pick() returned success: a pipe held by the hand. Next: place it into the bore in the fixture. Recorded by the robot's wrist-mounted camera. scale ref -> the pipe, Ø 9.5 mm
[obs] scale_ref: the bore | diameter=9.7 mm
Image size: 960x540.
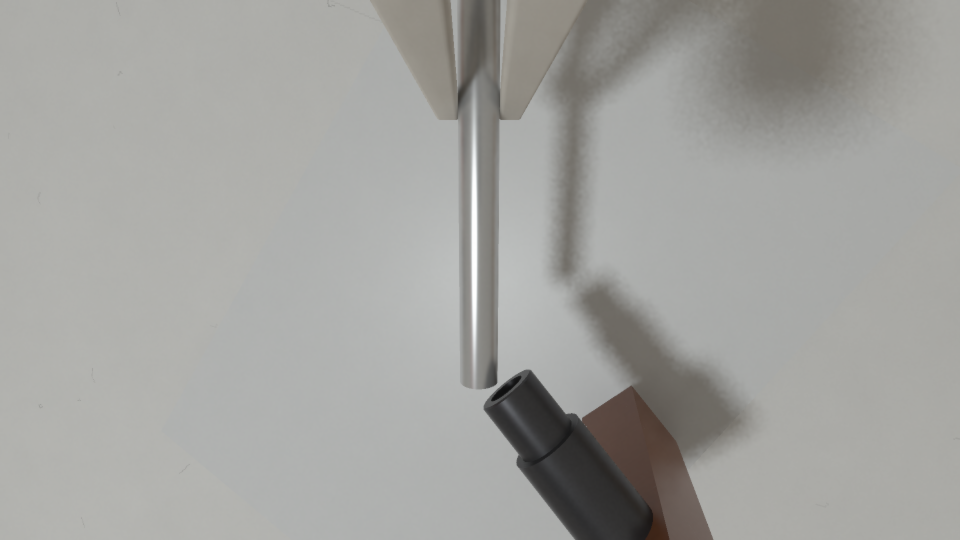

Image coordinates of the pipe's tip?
(478, 381)
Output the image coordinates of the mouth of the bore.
(506, 388)
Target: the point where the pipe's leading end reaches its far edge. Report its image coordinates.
(477, 373)
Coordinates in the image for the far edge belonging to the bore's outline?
(503, 385)
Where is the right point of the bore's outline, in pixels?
(521, 375)
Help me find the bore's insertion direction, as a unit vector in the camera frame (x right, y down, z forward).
[0.62, 0.78, -0.04]
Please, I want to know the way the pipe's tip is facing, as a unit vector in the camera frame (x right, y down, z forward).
[0.00, 0.98, 0.19]
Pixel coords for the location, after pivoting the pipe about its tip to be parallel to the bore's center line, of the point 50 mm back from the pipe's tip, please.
(357, 226)
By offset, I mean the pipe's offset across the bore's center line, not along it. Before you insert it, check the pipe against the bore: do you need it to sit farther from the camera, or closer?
Closer
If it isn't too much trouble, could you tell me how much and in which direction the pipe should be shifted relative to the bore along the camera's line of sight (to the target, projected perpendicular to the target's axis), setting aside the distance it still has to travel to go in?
2 mm toward the camera
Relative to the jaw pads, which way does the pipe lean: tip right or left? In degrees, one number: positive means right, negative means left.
0
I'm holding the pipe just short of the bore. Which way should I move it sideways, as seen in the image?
Right.
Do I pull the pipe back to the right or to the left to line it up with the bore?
right
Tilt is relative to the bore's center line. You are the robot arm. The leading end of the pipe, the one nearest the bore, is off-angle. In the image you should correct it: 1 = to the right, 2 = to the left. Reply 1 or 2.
1
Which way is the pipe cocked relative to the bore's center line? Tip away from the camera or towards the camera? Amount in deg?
away, 21°
